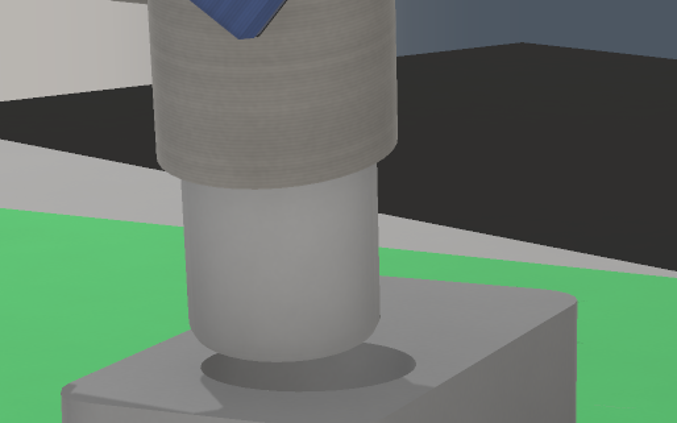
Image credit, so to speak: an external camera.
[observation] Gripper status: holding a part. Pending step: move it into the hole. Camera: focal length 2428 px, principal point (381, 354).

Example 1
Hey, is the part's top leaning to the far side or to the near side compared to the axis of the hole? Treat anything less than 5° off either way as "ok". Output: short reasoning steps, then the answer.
If it were straight, the part would be seen about 77° from end-on
It's seen about 68° from end-on
Its top leans 77 - 68 = 9° to the near side, so its tip points to the far side
=> near side

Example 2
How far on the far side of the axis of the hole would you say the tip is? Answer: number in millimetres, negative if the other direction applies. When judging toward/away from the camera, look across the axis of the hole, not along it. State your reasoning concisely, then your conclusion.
Tip at (285, 326), hole at (308, 364)
Gap along the axis ≈ 5.6 mm
Pushed straight in, it lands at (285, 368)
Its miss has a component of 3.9 px to the near side
Scale that way ≈ 1.9 px/mm
Offset = 3.9 / 1.9 = 2.1 mm
=> -2.1

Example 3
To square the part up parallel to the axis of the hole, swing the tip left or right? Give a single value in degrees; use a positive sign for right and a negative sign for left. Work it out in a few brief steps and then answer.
Tip at (285, 326)
30 mm back along its center line: (276, 97)
If it were straight, that would be at (280, 88)
The difference has a component of 4.4 px left
At about 8.18 px/mm, that's 4.4 / 8.18 = 0.5 mm
Its top leans asin(0.5 / 30) = 1° that way, so its tip points right
=> -1

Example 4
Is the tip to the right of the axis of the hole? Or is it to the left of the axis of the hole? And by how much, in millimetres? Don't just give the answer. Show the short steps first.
Tip at (285, 326), hole at (308, 364)
Gap along the axis ≈ 5.6 mm
Pushed straight in, it lands at (285, 368)
Its miss has a component of 22.6 px left
Scale that way ≈ 7.87 px/mm
Offset = 22.6 / 7.87 = 2.9 mm
=> left, 2.9 mm

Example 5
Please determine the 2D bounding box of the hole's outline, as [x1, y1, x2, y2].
[201, 339, 416, 391]

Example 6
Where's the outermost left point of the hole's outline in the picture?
(200, 366)

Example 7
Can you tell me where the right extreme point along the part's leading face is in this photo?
(375, 323)

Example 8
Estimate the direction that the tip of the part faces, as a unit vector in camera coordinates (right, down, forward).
[0.02, 0.92, 0.39]

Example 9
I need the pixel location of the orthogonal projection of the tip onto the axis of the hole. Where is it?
(307, 322)
